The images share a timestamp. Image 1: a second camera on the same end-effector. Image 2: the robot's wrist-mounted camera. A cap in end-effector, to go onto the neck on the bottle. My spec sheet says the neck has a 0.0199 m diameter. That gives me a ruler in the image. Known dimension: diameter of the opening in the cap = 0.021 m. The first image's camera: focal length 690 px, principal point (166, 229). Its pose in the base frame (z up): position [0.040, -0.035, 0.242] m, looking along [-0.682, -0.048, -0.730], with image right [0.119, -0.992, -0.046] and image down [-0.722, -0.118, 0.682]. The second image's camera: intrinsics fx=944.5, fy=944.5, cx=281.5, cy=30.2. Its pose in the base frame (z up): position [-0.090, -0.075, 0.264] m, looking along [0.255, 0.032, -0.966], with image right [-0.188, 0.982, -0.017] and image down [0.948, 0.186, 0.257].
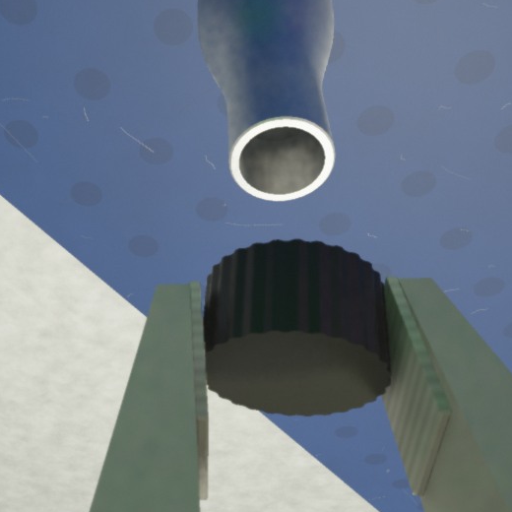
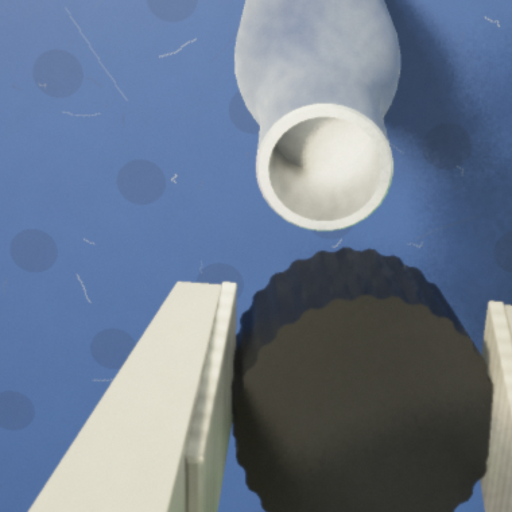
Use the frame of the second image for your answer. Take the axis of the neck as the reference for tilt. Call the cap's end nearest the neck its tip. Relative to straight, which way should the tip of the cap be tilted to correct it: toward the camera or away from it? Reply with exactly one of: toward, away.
toward
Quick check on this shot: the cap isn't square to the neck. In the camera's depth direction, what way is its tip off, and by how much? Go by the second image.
Away from the camera, 9°
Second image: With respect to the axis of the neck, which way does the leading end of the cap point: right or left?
left
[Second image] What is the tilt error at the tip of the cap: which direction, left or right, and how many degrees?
Left, 6°
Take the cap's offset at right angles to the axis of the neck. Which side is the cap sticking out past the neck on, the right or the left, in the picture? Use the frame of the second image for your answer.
right
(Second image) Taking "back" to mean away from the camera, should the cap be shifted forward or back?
forward
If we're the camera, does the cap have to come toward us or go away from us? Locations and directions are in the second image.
toward us
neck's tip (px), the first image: (281, 162)
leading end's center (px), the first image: (293, 291)
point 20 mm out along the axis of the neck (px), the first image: (290, 235)
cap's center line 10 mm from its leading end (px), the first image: (292, 354)
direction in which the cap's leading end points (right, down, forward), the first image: [0.12, -0.79, 0.60]
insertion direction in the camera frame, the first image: [0.05, -0.68, 0.73]
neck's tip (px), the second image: (324, 169)
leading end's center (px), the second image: (347, 360)
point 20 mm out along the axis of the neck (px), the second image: (328, 234)
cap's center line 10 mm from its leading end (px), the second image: (361, 406)
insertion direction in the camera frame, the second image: [0.02, -0.26, 0.97]
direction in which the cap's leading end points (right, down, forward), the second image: [-0.07, -0.10, 0.99]
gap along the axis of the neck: 37.7 mm
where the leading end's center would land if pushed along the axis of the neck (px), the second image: (334, 206)
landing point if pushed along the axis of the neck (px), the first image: (274, 137)
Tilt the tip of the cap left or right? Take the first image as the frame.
Left
